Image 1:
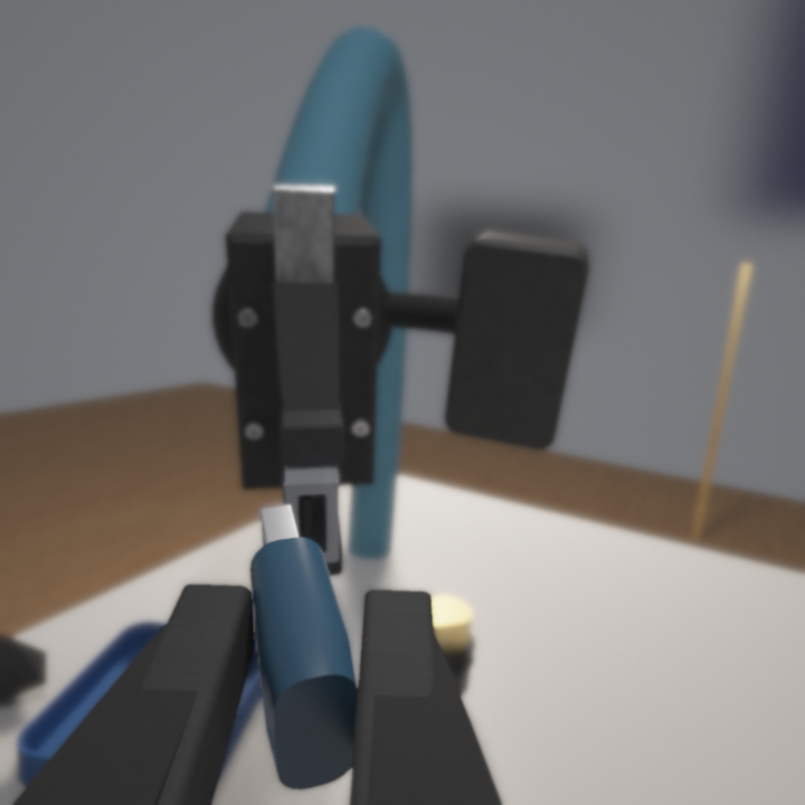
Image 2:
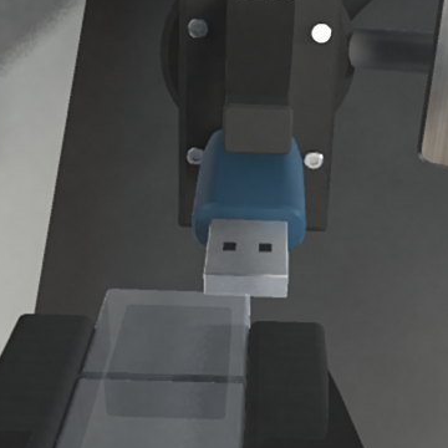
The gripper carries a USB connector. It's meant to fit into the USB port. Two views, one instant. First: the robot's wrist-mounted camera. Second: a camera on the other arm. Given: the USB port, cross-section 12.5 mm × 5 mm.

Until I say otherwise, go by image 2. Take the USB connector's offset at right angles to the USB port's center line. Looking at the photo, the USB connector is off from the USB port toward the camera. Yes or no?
No
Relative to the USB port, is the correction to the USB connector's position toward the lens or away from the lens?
Toward the lens
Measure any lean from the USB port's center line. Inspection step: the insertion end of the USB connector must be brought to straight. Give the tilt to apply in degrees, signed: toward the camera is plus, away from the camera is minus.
8°
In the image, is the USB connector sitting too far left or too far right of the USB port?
Right
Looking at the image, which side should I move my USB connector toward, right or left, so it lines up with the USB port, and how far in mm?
Left, 8.1 mm
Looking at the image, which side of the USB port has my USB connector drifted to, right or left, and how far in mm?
Right, 8.1 mm
